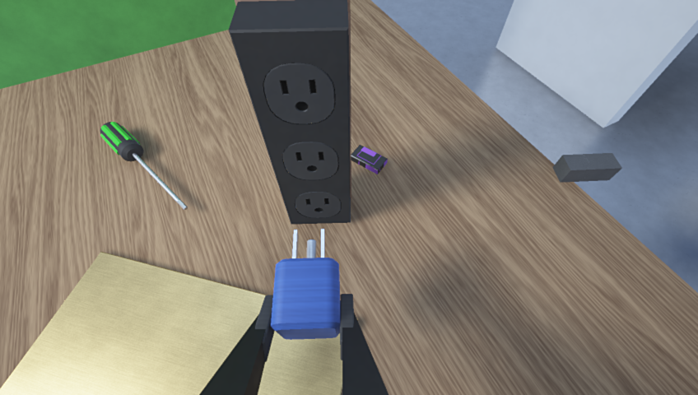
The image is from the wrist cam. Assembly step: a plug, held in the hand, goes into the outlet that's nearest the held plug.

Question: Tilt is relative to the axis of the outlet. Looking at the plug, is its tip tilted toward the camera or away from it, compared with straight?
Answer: toward
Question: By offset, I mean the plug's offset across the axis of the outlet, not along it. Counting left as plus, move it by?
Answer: 2 mm
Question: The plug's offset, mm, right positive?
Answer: 2 mm
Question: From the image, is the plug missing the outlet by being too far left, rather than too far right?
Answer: No
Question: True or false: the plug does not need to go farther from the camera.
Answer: False
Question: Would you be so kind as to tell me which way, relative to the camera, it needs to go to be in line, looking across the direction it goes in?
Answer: Away from the camera
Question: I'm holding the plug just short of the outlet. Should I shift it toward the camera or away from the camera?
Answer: I should shift it away from the camera.
